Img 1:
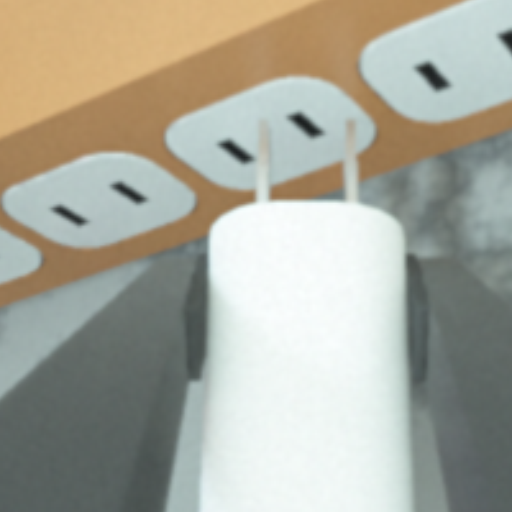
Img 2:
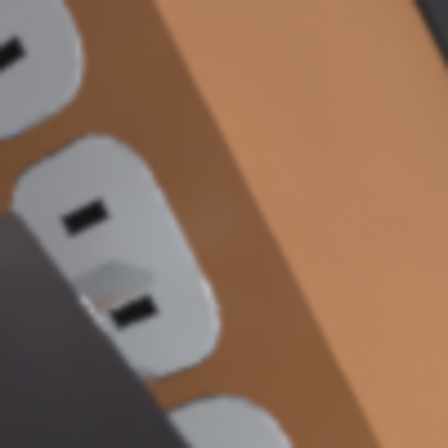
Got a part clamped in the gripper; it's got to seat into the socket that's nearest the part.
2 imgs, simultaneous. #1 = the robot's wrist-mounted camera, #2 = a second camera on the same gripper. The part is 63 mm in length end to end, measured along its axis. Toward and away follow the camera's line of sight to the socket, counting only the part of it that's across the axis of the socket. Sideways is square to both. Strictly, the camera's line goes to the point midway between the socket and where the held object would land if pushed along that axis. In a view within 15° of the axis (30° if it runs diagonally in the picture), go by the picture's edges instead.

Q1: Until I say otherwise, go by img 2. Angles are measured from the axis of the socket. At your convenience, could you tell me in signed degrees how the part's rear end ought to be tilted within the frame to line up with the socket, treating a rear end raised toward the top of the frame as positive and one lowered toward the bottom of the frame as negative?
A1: -3.0°
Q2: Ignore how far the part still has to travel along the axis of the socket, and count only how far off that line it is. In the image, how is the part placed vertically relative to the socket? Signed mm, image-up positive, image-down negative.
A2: -7.2 mm
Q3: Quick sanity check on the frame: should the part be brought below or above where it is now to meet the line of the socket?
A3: Above
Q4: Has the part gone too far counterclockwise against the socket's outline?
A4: No
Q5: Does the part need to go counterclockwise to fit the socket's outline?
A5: Yes
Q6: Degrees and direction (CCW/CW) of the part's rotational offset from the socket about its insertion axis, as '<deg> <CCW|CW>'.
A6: 31.8 CW
